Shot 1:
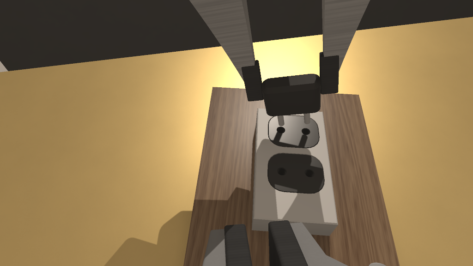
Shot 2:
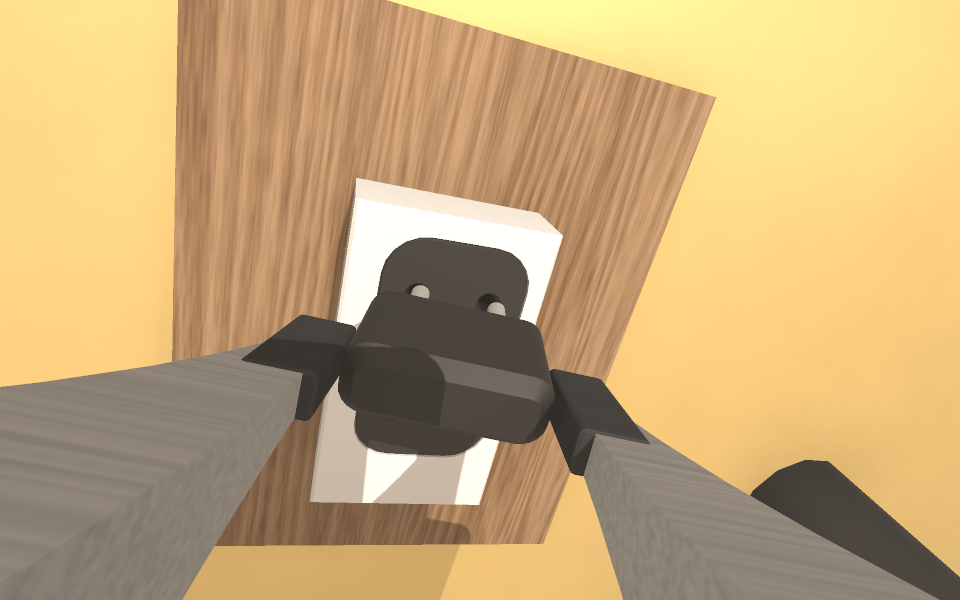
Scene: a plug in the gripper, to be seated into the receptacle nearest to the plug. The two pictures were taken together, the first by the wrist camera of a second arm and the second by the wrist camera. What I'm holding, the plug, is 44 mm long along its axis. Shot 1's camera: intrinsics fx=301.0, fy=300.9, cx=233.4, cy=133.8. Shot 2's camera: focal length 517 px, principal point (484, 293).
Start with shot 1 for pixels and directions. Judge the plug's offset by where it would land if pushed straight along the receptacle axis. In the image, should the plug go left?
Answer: No
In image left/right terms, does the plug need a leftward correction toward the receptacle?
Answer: No
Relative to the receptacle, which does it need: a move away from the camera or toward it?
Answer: toward
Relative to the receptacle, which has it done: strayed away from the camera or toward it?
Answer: away
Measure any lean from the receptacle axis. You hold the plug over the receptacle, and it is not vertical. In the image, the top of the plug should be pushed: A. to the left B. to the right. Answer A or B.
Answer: B
